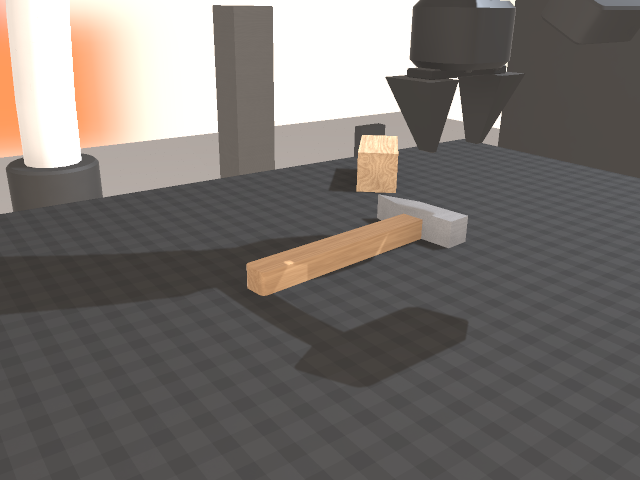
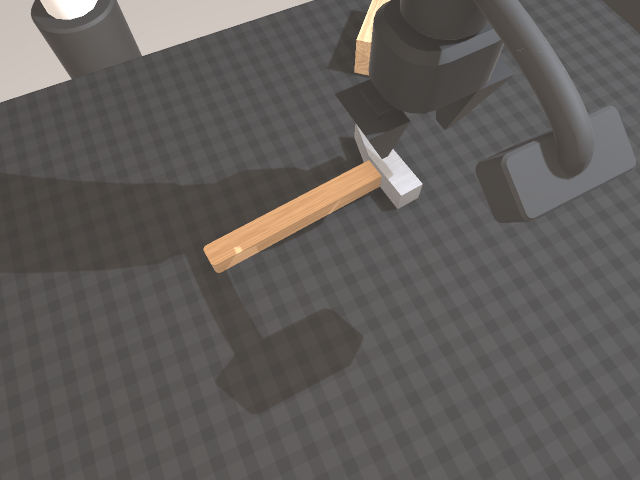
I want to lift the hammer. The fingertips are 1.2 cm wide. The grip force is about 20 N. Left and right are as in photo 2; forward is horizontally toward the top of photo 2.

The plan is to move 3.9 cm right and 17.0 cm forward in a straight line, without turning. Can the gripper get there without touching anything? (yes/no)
yes
